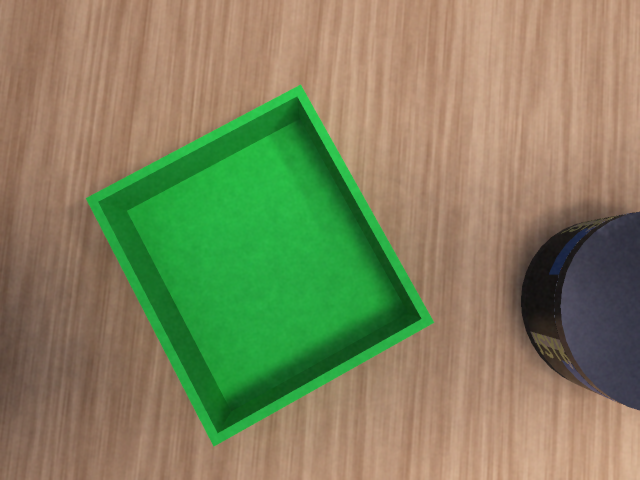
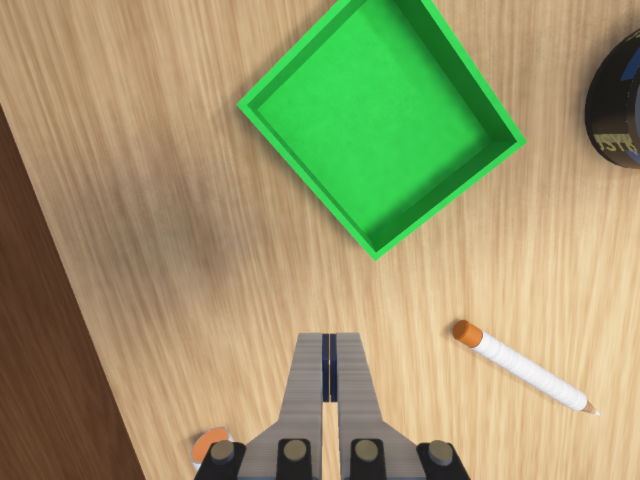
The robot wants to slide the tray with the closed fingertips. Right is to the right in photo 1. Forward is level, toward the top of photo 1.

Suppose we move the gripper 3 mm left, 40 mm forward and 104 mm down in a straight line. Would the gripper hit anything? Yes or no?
Yes
